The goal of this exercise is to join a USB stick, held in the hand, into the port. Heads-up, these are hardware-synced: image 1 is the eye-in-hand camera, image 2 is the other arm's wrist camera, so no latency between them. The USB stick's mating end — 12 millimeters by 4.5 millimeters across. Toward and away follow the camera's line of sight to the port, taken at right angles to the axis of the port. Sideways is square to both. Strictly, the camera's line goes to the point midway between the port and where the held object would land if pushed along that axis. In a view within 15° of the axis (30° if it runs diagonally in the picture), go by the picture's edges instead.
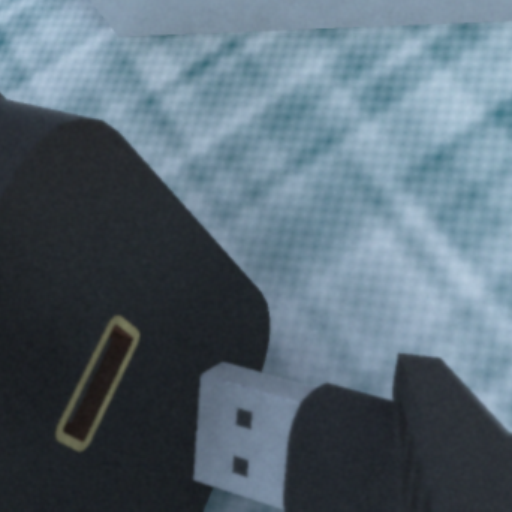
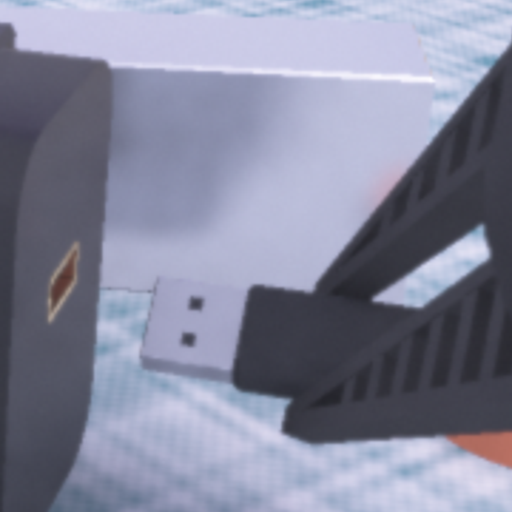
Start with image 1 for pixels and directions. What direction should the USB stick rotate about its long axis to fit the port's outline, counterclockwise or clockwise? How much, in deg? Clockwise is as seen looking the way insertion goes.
38° clockwise

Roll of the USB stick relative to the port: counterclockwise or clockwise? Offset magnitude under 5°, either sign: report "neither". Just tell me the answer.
Counterclockwise

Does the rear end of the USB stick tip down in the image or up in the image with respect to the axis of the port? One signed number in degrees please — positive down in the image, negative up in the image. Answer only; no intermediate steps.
-2

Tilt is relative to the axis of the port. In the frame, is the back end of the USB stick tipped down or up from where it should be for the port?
up

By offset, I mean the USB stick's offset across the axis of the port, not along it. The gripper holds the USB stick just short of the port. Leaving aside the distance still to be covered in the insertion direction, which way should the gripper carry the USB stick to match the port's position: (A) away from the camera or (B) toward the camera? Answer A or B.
B

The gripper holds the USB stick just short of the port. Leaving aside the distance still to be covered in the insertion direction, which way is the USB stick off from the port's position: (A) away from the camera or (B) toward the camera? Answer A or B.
A

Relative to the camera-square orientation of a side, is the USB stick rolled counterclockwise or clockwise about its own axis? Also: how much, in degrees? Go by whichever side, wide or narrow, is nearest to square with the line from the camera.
29° counterclockwise
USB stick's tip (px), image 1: (207, 420)
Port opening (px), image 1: (99, 382)
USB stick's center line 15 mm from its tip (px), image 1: (333, 458)
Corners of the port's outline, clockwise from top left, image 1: (114, 322), (134, 338), (83, 443), (60, 431)
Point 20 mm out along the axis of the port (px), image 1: (258, 438)
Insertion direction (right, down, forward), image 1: [-0.90, -0.19, 0.40]
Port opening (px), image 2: (63, 281)
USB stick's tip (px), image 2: (149, 322)
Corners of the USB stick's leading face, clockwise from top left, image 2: (157, 274), (159, 290), (141, 370), (138, 355)
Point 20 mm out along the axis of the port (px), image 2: (215, 306)
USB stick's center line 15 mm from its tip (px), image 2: (266, 340)
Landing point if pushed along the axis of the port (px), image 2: (62, 307)
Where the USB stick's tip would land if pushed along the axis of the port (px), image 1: (119, 389)

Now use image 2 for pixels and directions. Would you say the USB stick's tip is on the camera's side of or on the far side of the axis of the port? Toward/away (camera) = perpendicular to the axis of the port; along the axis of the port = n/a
Far side

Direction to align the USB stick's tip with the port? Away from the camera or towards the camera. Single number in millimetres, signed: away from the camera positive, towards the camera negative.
-2.4

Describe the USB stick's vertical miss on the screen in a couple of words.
Too far down

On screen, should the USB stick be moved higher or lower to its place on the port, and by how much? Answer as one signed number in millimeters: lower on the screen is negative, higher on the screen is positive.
+3.5 mm
